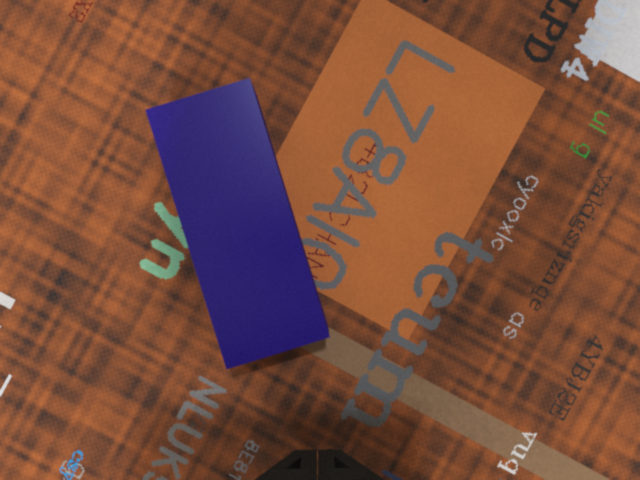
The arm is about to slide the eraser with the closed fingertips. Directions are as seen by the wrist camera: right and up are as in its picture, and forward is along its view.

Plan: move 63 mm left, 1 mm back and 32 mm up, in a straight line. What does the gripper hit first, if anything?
Nothing
